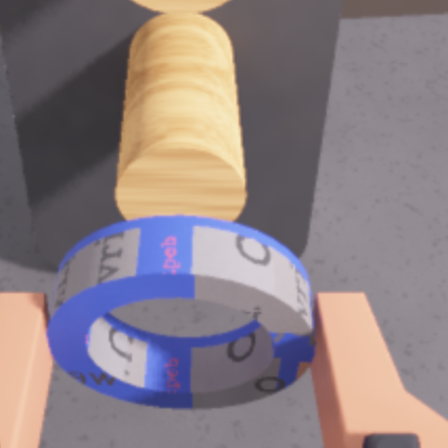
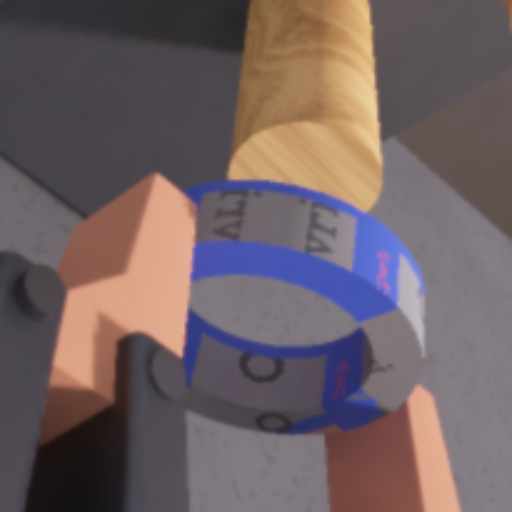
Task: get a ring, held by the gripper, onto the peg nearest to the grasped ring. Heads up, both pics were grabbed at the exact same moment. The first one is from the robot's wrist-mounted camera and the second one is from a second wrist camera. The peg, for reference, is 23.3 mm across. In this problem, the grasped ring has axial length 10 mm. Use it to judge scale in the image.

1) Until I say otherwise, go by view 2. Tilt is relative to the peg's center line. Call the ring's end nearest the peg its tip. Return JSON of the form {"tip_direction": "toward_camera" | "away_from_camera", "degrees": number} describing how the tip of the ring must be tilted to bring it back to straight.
{"tip_direction": "away_from_camera", "degrees": 2}
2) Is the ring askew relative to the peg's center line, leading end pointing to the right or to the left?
right
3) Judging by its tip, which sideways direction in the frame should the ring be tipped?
Left
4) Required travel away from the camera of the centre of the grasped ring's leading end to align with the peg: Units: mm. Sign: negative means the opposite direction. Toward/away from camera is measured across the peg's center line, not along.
-4
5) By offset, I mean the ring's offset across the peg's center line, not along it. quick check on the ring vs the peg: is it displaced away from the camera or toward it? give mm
away from the camera, 4 mm
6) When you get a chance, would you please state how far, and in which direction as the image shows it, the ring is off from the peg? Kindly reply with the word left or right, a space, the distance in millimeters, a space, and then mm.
left 4 mm
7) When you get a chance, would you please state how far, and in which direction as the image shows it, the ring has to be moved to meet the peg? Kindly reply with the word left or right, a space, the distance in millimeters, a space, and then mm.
right 4 mm
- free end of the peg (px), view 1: (180, 196)
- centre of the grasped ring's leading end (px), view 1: (182, 291)
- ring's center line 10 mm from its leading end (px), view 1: (180, 349)
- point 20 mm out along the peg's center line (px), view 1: (180, 289)
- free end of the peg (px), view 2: (304, 180)
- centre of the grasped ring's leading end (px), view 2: (271, 283)
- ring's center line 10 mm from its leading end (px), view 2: (260, 347)
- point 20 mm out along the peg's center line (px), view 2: (302, 289)
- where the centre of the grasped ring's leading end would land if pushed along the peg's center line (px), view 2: (276, 198)
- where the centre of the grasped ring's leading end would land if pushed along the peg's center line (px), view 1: (182, 218)
